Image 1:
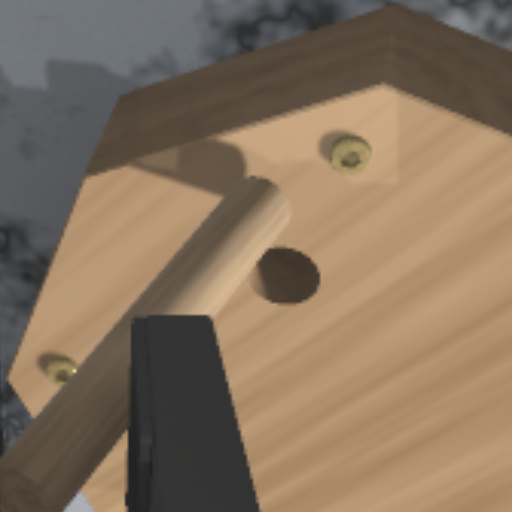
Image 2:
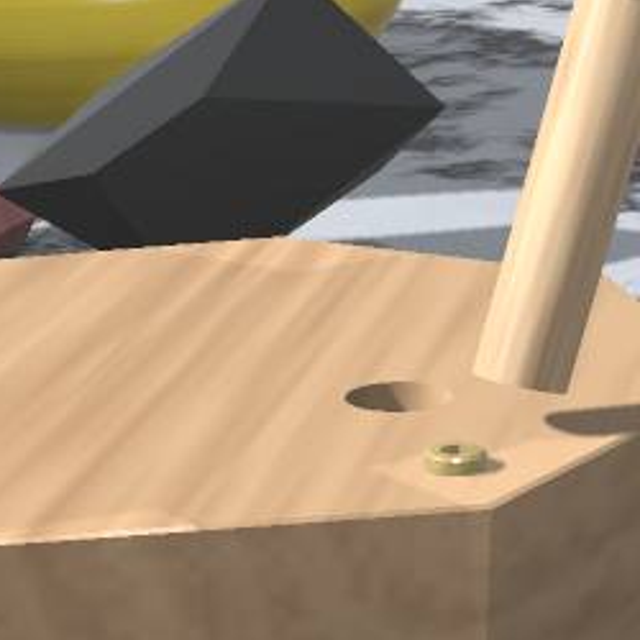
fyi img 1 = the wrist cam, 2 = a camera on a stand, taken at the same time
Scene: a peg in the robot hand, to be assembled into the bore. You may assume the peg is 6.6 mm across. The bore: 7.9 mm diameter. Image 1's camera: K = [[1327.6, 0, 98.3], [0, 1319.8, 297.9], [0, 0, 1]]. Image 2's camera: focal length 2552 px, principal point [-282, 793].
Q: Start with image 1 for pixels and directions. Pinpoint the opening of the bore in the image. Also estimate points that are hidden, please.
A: [283, 276]
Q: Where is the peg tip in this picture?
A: [260, 204]
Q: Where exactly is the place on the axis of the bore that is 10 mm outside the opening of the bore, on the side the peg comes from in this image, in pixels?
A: [270, 334]
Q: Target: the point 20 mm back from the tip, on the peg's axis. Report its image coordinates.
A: [169, 315]
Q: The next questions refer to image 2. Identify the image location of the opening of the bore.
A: [398, 396]
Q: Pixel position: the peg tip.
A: [519, 382]
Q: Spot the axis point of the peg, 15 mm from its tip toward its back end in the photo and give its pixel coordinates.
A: [579, 168]
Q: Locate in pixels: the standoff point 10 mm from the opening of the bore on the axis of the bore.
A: [401, 264]
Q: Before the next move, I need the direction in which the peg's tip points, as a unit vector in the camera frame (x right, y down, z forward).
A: [-0.18, 0.93, 0.32]
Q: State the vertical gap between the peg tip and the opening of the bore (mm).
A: 3.4
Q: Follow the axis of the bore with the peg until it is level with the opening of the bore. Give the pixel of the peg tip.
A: [517, 428]
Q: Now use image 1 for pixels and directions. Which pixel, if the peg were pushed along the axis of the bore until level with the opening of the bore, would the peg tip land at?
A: [265, 186]
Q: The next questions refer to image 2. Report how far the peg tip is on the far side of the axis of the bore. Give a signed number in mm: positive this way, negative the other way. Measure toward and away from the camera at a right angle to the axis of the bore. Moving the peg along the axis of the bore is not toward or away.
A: -8.3
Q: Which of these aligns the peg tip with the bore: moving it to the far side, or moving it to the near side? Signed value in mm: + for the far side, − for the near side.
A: 8.3
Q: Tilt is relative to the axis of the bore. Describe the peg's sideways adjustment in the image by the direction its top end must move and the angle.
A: Left, 13°
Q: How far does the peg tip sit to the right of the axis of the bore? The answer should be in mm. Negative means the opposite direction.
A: 8.4
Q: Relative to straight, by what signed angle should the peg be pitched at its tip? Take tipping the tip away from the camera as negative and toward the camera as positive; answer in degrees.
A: -10°
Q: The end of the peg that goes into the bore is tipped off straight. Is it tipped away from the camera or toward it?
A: toward
